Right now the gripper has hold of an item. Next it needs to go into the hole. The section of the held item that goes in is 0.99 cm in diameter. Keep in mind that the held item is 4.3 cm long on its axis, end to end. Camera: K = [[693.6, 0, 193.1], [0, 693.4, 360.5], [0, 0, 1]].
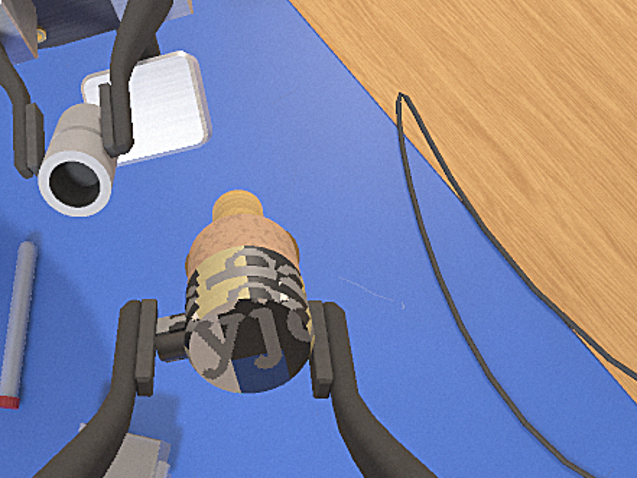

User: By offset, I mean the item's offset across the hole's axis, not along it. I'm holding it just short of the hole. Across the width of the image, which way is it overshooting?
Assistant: To the right.
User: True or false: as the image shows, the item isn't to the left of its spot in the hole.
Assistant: True
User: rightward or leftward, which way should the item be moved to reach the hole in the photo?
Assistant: leftward
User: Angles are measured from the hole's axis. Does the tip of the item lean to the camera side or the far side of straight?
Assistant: It leans to the far side, by 4°.
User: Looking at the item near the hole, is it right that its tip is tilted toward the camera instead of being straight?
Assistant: No
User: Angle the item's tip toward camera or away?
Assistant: toward
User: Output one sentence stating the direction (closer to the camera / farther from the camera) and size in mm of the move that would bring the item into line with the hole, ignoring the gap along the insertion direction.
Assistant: Move it 5.2 mm farther from the camera.
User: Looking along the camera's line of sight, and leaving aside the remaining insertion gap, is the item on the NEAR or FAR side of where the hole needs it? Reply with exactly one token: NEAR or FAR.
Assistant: NEAR
